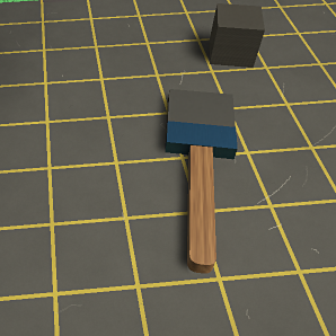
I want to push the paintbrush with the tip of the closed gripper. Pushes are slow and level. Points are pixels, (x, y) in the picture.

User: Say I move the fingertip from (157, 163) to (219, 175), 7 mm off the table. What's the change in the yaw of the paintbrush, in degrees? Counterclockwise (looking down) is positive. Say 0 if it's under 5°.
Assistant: 24

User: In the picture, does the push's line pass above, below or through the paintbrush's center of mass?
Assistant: Below it

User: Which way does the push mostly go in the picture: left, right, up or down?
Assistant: right
